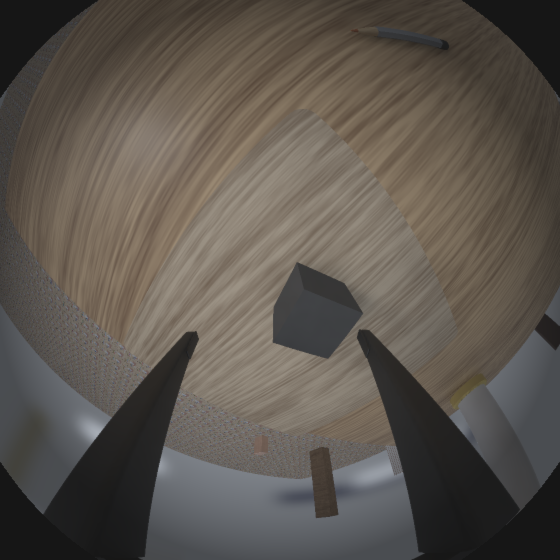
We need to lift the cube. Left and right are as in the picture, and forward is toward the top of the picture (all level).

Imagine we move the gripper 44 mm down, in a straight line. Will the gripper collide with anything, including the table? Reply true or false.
true

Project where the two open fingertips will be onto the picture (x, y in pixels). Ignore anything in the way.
[218, 292] and [336, 291]

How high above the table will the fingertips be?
10 mm
